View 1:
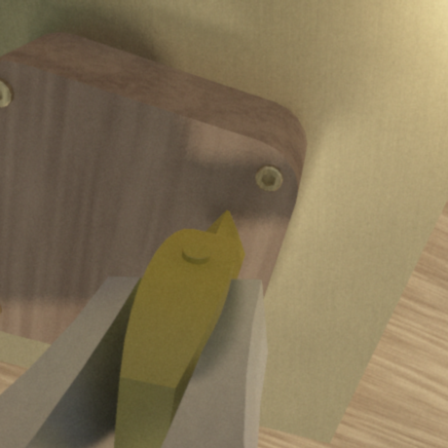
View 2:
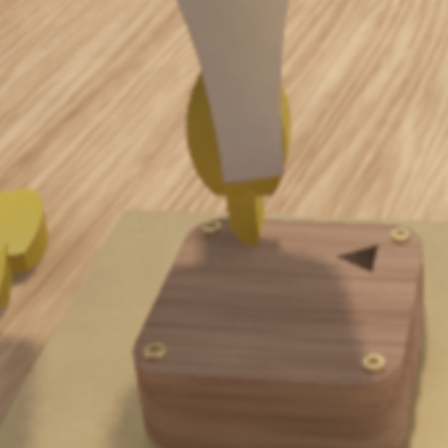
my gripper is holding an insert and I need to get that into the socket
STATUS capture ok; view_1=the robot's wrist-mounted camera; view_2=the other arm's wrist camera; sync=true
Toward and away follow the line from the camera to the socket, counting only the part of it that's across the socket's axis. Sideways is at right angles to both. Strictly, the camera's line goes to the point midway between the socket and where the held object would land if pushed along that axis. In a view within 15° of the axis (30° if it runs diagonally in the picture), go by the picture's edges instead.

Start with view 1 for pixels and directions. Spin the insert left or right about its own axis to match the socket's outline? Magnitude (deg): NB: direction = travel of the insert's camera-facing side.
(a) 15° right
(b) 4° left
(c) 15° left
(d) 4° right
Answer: d

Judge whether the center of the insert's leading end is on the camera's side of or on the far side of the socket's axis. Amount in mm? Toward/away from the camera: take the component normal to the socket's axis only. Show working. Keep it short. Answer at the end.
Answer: View 1: tip at [227, 223], socket at [180, 326]
View 2: tip at [253, 243], socket at [362, 257]
Let g be the gap along the axis, d the offset away from view 1's camera, and s the offset to the right in view 1
s ≈ 1.0 mm
In view 1 it looks -19.1 mm out along the axis: 0.67 g + 0.75 d = -19.1
In view 2 it looks 4.9 mm out along the axis: 0.81 g - 0.16 d + 0.56 s = 4.9
Solving: g = 0.3 mm, d = -25.7 mm
So: 25.7 mm to the camera's side

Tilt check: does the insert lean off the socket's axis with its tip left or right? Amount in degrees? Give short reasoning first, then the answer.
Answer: Tip at [227, 223]
30 mm back along its center line: [181, 333]
If it were straight, that would be at [183, 335]
The difference has a component of 3.3 px left
At about 7.85 px/mm, that's 3.3 / 7.85 = 0.4 mm
Its back end leans asin(0.4 / 30) = 1° that way, so its tip points right
So: 1° right

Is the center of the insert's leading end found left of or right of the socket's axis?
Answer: right
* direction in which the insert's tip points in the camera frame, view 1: [0.03, -0.51, 0.86]
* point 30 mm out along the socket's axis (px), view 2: [355, 141]
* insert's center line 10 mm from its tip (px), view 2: [248, 206]
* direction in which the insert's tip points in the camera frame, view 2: [0.04, 0.90, 0.44]
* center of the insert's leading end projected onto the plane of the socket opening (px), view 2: [253, 243]
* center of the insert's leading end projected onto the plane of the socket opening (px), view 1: [227, 222]
